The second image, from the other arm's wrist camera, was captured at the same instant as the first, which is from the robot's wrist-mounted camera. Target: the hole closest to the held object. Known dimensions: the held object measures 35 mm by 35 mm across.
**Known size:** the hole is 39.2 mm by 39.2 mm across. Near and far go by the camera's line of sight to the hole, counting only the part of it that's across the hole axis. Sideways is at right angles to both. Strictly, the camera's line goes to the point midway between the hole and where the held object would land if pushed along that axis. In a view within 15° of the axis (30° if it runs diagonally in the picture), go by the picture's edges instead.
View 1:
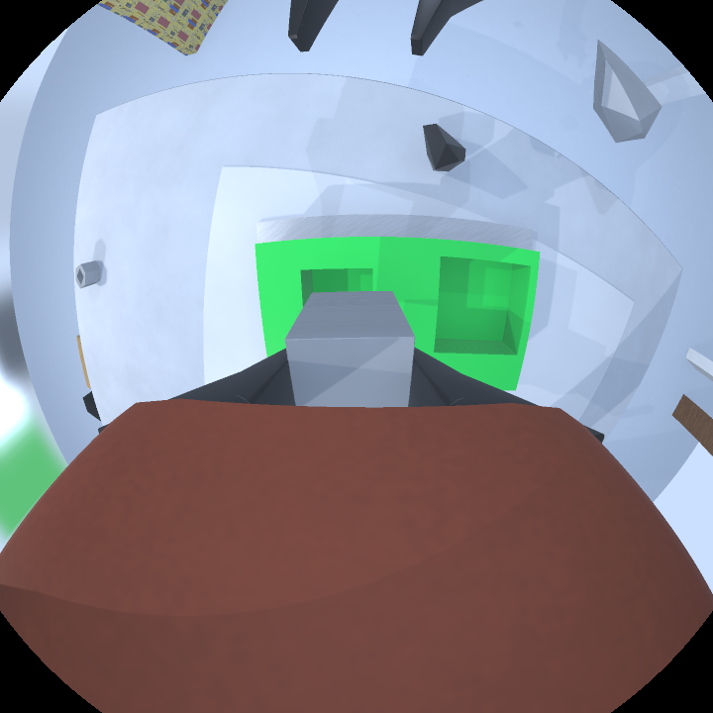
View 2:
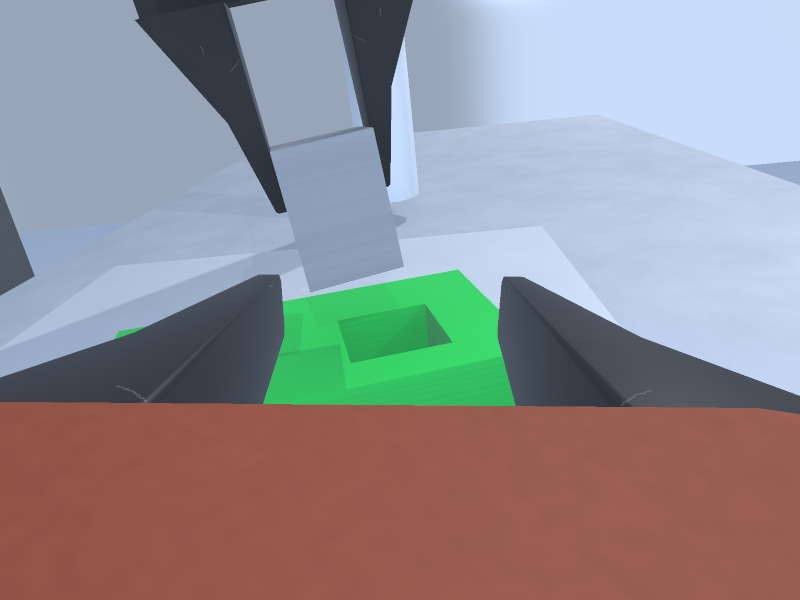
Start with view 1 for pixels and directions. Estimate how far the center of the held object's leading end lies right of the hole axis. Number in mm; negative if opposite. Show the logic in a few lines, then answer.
Leading end at (353,328), hole at (336,304)
Gap along the axis ≈ 27.7 mm
Pushed straight in, it lands at (358,313)
Its miss has a component of 23.4 px right
Scale that way ≈ 1.81 px/mm
Offset = 23.4 / 1.81 = 12.9 mm
So: 12.9
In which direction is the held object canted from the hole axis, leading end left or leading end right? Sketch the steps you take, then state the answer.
Leading end at (353,328)
30 mm back along its center line: (352,360)
If it were straight, that would be at (344,354)
The difference has a component of 9.9 px right
At about 2.81 px/mm, that's 9.9 / 2.81 = 3.5 mm
Its back end leans asin(3.5 / 30) = 7° that way, so its leading end points left
So: Left
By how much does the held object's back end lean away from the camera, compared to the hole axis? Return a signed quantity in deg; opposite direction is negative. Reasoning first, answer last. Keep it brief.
Leading end at (353,328)
30 mm back along its center line: (352,360)
If it were straight, that would be at (344,354)
The difference has a component of 1.4 px away from the camera
At about 2.57 px/mm, that's 1.4 / 2.57 = 0.5 mm
Its back end leans asin(0.5 / 30) = 1° that way, so its leading end points towards the camera
So: 1
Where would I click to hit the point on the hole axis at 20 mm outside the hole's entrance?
(330,313)
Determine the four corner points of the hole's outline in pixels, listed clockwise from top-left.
(300,269), (372,268), (372,338), (305,337)
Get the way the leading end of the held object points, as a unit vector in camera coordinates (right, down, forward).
[0.00, -0.47, 0.88]
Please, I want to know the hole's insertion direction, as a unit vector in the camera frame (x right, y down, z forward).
[0.10, -0.40, 0.91]
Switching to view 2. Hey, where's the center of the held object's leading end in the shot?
(351,267)
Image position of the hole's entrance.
(391,330)
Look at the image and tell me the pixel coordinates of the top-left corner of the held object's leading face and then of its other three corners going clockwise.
(304,268), (385,246), (404,266), (310,292)
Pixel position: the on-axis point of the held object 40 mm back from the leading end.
(324,164)
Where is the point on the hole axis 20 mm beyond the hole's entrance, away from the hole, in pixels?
(385,285)
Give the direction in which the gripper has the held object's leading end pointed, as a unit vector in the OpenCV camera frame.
[0.21, 0.92, 0.34]
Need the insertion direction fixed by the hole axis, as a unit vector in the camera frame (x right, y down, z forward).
[0.10, 0.91, 0.40]
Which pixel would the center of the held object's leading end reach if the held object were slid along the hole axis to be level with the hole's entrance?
(360,331)
